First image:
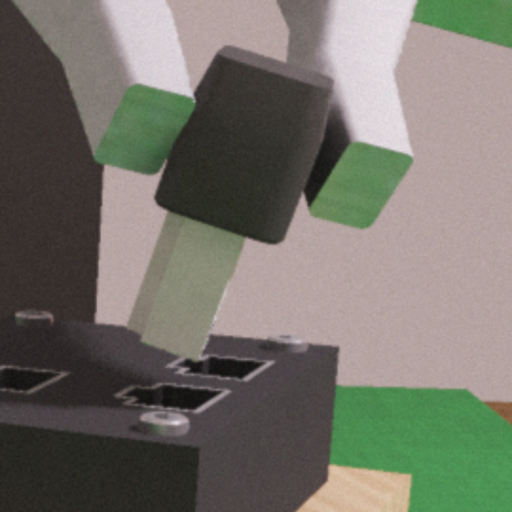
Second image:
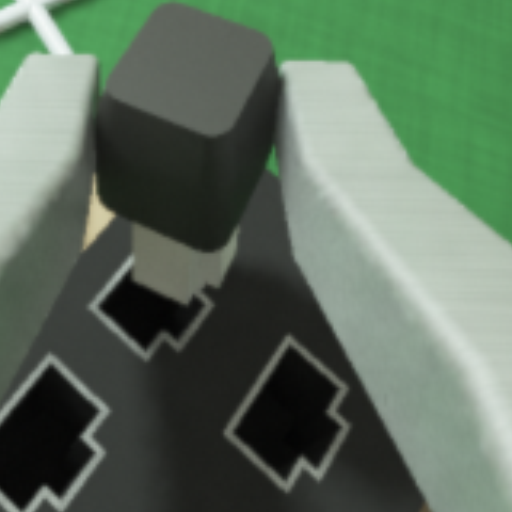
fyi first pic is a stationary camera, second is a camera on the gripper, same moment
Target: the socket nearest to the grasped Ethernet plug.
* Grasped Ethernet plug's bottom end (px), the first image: (174, 341)
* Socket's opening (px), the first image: (178, 397)
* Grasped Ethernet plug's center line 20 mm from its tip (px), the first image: (237, 173)
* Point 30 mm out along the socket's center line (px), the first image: (195, 132)
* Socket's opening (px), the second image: (153, 288)
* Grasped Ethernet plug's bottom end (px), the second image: (182, 250)
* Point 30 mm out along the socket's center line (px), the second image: (228, 182)
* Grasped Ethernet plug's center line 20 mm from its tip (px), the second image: (187, 143)
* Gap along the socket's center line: 6.9 mm
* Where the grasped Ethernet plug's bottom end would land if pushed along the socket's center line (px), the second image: (167, 271)
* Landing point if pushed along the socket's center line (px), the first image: (170, 401)
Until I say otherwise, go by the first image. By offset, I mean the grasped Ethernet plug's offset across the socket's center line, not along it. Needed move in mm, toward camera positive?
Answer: -2.6 mm
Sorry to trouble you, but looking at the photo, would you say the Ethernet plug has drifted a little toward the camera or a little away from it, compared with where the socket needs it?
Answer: toward
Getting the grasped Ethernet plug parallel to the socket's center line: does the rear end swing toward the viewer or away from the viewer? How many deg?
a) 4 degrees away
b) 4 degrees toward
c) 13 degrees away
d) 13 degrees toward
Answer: a
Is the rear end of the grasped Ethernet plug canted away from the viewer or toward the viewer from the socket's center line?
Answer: Toward
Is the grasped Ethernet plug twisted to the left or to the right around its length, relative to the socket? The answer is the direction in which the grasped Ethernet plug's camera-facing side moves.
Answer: Right
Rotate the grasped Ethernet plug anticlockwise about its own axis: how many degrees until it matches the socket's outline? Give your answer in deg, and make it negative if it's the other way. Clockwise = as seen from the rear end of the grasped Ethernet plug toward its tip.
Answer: -10
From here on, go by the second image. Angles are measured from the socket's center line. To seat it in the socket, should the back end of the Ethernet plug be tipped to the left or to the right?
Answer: right
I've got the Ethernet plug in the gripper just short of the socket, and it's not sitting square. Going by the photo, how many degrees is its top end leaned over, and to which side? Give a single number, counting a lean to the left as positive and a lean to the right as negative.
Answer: 13°
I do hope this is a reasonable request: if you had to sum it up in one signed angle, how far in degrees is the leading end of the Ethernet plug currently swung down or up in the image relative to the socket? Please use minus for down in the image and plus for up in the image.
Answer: -10°
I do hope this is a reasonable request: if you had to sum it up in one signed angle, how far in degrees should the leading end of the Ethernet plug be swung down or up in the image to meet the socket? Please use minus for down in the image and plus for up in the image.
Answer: +10°
